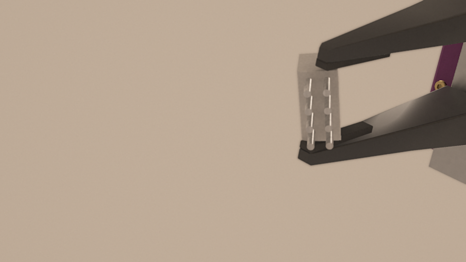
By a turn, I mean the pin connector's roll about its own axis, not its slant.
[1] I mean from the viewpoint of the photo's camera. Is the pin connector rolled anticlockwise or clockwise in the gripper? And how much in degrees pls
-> anticlockwise, 14 deg

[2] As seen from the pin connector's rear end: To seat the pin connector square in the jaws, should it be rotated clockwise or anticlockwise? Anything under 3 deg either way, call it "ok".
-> anticlockwise

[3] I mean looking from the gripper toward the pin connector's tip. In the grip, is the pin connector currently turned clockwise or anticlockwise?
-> clockwise

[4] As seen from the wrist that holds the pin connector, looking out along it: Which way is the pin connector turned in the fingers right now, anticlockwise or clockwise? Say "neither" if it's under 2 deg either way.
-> clockwise
